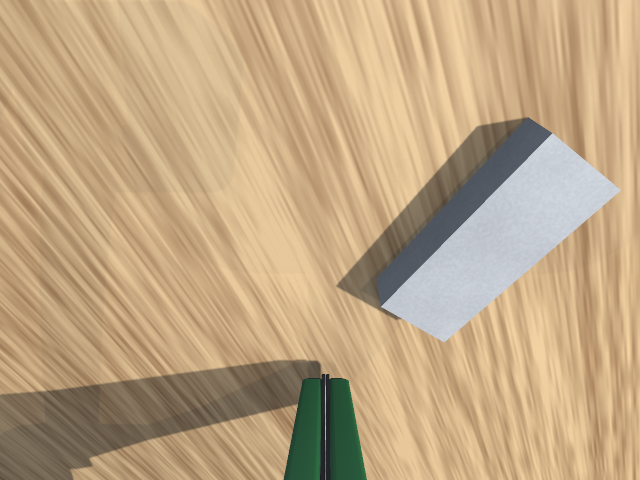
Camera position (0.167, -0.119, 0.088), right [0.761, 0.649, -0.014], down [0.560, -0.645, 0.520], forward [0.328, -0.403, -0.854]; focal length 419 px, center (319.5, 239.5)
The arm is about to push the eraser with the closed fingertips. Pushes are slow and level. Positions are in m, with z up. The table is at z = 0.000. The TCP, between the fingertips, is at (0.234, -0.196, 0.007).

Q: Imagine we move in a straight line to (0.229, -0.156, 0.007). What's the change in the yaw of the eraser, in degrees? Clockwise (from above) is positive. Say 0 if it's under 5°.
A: 0

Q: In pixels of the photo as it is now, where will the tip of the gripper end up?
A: (418, 306)
